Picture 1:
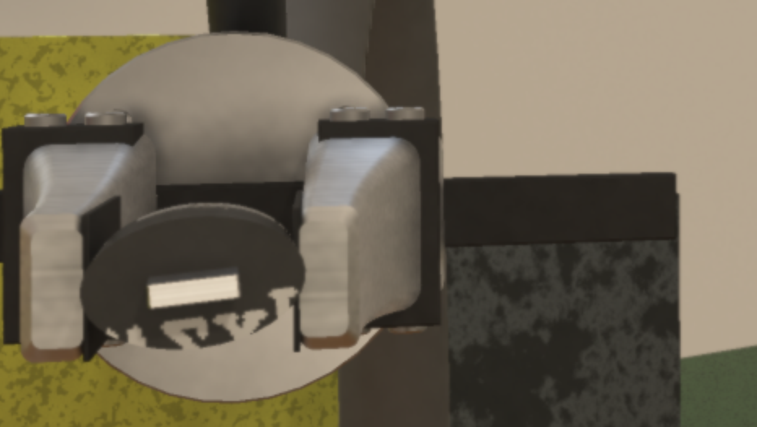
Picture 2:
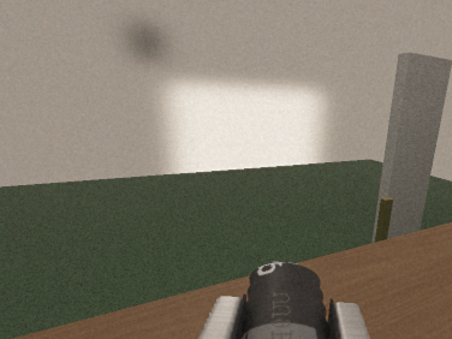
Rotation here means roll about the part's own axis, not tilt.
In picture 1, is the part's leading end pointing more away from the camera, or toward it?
Toward

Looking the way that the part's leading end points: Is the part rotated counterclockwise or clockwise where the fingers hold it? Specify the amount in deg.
Clockwise, 5°

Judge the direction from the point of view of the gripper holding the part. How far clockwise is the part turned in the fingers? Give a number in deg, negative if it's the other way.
5

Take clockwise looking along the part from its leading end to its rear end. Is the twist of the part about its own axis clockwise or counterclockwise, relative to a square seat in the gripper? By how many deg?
Counterclockwise, 5°
